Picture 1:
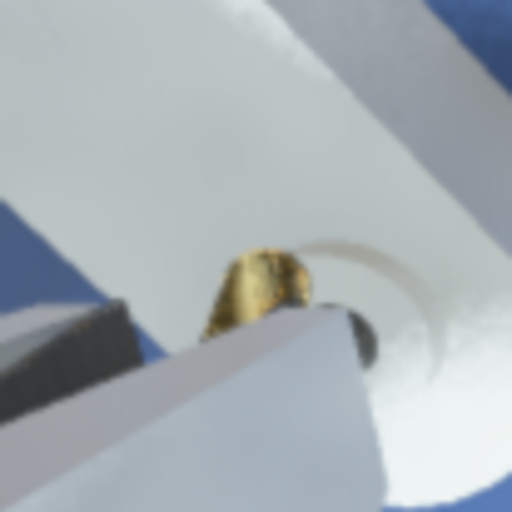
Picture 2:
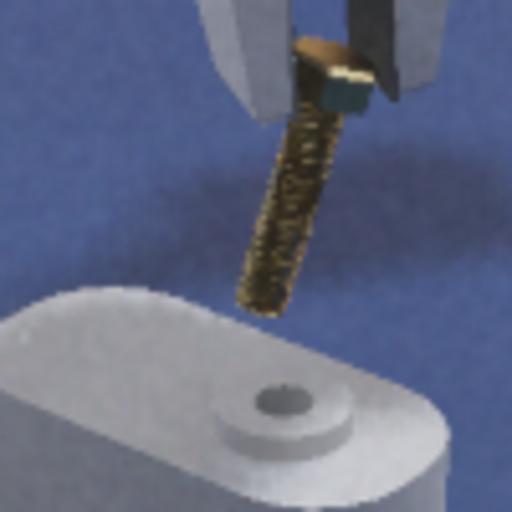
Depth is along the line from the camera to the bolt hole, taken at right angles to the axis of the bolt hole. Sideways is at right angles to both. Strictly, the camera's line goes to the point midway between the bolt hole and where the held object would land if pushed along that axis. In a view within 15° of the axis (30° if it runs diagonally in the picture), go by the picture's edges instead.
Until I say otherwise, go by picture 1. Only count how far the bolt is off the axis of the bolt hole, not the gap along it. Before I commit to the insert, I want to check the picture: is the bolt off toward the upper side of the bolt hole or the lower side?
It's off toward the upper side in the picture.

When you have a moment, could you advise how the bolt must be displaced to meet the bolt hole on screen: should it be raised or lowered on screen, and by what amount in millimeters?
Lowered, 6.6 mm

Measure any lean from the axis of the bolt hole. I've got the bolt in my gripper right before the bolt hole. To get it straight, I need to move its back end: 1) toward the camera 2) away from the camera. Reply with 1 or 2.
2

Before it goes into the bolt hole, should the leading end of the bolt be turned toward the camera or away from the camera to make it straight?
toward
